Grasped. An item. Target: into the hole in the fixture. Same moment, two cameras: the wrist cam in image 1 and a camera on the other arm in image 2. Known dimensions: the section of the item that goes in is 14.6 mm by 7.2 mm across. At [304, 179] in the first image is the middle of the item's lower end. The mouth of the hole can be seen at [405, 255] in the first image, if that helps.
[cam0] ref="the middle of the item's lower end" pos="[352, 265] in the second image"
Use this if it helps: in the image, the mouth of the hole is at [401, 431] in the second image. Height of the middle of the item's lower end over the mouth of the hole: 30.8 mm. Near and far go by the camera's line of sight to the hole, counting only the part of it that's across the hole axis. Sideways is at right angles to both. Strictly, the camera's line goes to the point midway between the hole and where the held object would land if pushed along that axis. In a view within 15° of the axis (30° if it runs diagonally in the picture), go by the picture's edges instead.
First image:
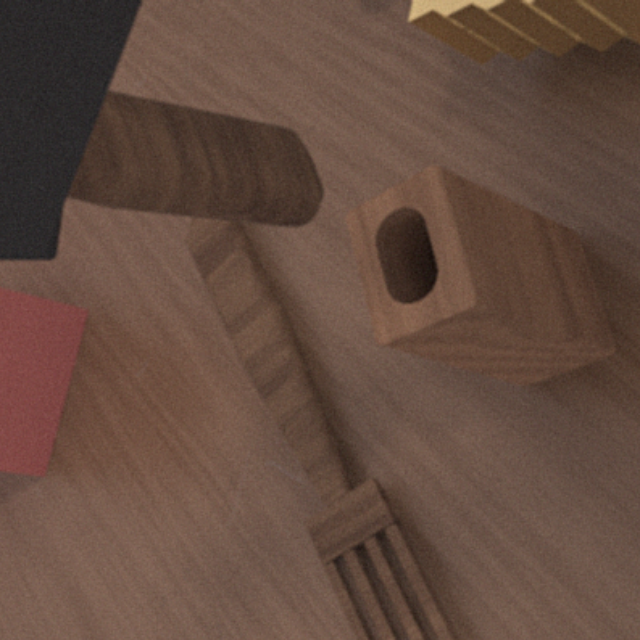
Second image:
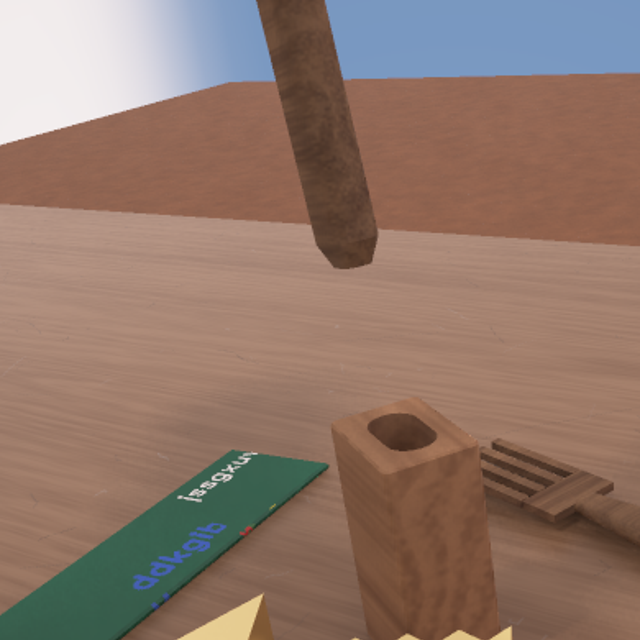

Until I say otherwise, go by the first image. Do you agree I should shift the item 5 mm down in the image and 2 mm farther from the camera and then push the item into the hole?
No. Tilt the item's rear end 7.4° up in the image and 8.6° farther from the camera, pivoting on its leading end. Then make that move, and slide it straight in.
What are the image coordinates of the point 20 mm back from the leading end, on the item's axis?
[216, 165]
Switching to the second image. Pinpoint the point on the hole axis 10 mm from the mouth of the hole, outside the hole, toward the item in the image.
[393, 377]
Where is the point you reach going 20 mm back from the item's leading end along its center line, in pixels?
[321, 134]
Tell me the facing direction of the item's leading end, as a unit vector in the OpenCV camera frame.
[0.21, 0.94, 0.27]
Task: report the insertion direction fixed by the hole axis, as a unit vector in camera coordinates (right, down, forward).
[0.11, 0.89, 0.43]
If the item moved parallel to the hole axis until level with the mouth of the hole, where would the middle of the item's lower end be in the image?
[381, 443]
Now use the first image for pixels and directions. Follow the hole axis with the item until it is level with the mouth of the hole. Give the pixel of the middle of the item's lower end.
[429, 230]
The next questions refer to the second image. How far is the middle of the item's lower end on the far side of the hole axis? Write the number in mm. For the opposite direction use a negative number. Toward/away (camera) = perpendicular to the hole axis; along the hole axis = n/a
-4
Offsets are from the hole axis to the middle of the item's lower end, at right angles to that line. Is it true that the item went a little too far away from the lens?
No
